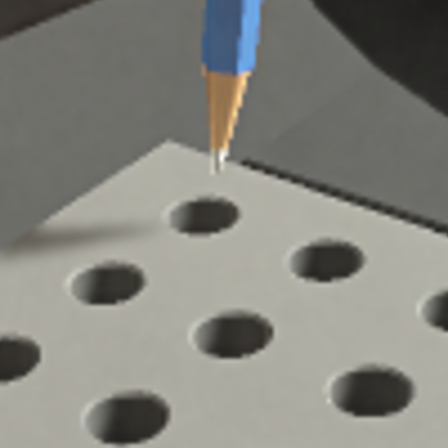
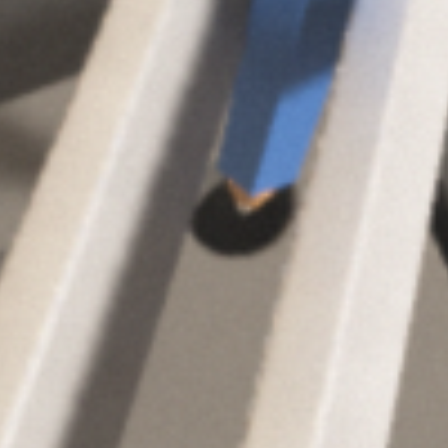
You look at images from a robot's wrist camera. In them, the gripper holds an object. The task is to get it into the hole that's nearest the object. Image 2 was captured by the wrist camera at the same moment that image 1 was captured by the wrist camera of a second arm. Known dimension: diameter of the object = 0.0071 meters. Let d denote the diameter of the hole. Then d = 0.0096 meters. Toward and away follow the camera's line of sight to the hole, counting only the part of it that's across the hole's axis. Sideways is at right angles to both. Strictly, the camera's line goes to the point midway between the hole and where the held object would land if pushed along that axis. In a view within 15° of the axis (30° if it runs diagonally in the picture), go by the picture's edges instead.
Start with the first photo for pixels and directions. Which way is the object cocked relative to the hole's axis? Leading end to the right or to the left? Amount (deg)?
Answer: Left, 7°
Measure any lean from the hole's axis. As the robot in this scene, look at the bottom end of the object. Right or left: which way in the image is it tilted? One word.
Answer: left
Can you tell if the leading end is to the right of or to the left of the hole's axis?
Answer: Right
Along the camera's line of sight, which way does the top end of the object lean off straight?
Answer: Away from the camera
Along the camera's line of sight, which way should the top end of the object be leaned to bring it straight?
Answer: Toward the camera
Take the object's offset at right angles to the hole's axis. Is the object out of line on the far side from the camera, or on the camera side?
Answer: On the camera side, 1.8 mm.
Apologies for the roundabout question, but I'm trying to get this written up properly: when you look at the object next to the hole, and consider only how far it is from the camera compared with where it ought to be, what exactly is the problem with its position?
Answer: It's too close to the camera
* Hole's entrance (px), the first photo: [201, 214]
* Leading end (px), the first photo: [216, 173]
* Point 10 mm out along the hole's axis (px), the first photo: [198, 151]
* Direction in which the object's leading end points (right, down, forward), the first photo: [-0.07, 0.86, 0.50]
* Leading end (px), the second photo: [244, 208]
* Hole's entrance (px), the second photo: [238, 202]
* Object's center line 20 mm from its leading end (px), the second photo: [264, 137]
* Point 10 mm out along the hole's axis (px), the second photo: [230, 169]
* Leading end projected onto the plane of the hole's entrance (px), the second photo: [250, 231]
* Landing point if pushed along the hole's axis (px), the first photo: [218, 220]
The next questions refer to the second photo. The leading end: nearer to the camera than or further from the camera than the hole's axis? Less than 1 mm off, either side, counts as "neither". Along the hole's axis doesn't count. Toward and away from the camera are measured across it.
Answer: Nearer
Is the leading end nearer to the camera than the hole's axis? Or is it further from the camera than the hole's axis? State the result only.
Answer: Nearer
